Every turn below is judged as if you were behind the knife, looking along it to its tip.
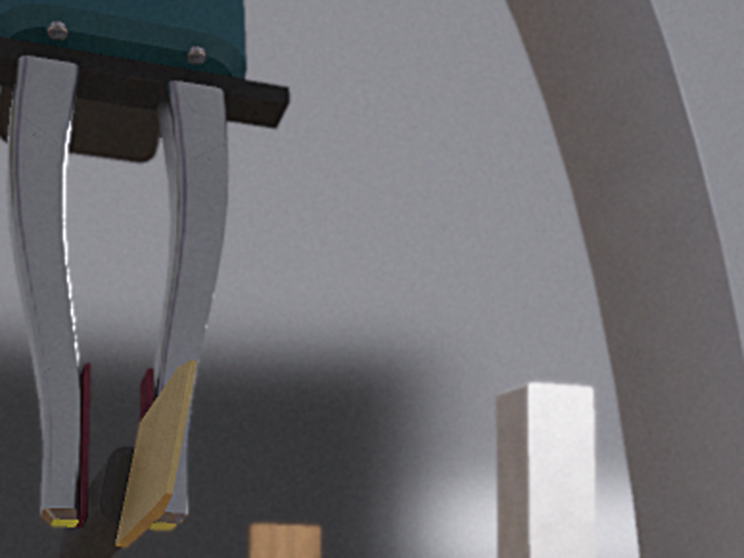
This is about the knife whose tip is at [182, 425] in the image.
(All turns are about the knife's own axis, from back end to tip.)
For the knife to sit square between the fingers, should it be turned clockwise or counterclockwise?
clockwise
